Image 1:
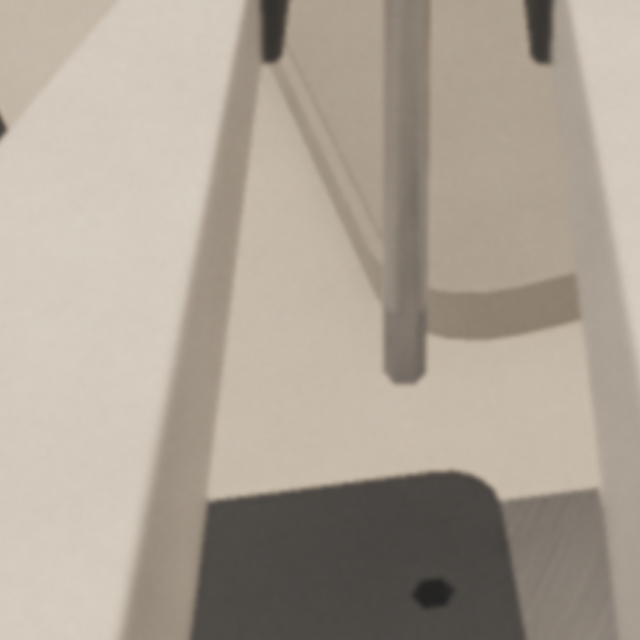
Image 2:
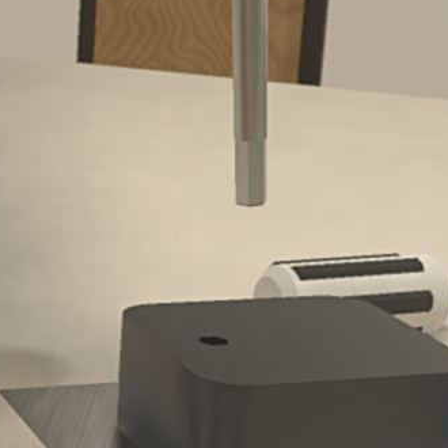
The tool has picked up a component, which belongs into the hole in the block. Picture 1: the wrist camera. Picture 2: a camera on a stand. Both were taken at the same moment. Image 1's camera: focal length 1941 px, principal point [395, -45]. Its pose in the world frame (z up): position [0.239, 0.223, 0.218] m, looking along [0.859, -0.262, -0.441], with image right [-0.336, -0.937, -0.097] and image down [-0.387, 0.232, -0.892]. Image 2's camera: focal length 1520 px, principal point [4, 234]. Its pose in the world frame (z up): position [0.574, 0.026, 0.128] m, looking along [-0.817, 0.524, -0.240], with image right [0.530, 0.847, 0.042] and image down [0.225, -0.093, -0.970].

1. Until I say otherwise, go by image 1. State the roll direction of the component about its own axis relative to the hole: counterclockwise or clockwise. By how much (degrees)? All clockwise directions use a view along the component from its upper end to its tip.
clockwise, 5 degrees
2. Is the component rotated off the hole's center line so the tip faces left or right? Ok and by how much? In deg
left, 6 degrees
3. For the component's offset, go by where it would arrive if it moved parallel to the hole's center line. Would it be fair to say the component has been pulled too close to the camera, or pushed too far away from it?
pushed
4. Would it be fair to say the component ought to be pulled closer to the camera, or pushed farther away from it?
pulled
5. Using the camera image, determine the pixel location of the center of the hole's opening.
[432, 593]
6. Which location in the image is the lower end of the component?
[405, 375]
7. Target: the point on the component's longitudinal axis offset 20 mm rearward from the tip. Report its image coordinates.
[405, 225]
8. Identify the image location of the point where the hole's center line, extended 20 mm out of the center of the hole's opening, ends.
[416, 456]
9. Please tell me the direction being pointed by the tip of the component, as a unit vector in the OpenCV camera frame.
[0.00, 0.90, 0.43]
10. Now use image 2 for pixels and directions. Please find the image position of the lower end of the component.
[251, 203]
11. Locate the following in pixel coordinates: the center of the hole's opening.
[213, 340]
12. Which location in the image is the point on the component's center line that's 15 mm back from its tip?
[250, 104]
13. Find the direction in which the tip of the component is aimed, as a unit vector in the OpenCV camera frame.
[0.05, 0.96, 0.27]
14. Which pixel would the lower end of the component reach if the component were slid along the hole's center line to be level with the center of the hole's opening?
[238, 358]
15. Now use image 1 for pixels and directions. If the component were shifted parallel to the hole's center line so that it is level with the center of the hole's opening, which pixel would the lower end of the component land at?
[424, 539]
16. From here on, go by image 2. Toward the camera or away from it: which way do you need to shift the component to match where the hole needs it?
Away
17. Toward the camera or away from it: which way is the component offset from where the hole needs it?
Toward
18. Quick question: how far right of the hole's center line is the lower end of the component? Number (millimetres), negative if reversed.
4.0
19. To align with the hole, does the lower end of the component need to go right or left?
left
